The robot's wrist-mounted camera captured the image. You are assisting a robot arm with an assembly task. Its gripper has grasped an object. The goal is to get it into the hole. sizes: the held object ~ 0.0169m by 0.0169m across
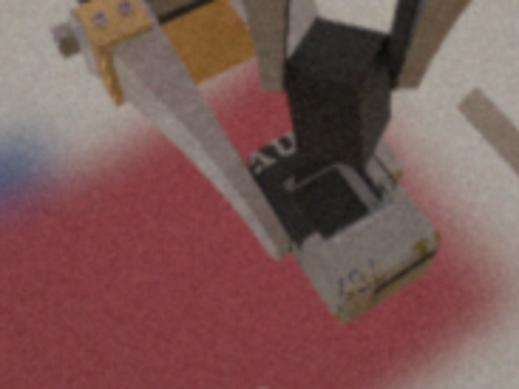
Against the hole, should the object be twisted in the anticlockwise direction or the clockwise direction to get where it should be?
clockwise
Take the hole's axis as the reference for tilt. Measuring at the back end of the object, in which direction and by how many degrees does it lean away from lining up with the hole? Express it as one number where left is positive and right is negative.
+7°
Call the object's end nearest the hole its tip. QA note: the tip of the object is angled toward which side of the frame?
Right
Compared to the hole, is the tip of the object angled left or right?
Right.
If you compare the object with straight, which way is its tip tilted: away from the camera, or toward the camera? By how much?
Toward the camera, 7 degrees
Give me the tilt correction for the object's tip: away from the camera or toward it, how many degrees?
Away from the camera, 7°
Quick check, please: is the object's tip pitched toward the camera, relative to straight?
Yes
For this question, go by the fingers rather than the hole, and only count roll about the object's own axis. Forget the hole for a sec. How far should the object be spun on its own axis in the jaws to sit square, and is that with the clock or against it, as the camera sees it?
28 degrees against the clock
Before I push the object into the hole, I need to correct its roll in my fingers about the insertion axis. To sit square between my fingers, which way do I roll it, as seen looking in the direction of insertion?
Counterclockwise
